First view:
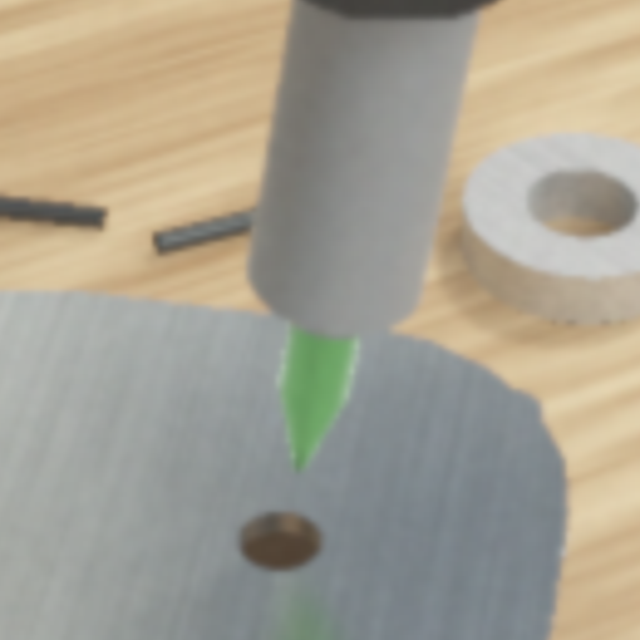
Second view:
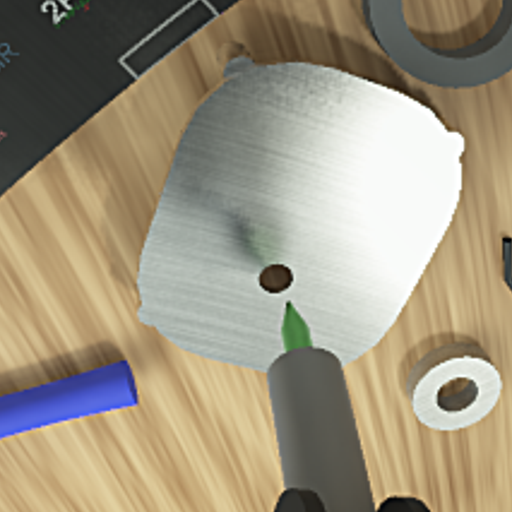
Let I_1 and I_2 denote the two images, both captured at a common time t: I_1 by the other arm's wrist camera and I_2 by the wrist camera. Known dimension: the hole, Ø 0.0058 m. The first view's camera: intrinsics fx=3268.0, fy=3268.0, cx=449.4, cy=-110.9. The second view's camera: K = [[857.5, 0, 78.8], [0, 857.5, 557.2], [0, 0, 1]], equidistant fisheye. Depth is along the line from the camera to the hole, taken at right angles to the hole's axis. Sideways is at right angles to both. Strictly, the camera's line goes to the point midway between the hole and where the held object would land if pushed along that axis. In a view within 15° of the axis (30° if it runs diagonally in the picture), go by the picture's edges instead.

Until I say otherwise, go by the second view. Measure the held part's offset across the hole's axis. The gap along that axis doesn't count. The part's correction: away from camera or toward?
Toward the camera.
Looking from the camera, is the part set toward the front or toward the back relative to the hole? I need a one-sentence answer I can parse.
It is set toward the back.
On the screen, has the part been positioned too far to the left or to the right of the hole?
It has been positioned too far to the right.
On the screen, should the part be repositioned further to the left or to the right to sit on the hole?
It should be repositioned further to the left.
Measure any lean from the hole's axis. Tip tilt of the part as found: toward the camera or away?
As found, the tip is tilted 6.3° toward the camera.
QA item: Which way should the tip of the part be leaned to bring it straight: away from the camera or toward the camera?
The tip should be leaned 6.3° away from the camera.
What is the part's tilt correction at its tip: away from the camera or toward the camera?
The tip needs 6.3° away from the camera.
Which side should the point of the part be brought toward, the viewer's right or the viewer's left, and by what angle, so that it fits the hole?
The viewer's left, 3.4°
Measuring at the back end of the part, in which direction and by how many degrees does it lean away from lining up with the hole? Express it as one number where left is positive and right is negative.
+3.4°
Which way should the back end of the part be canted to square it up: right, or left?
It should be canted right.
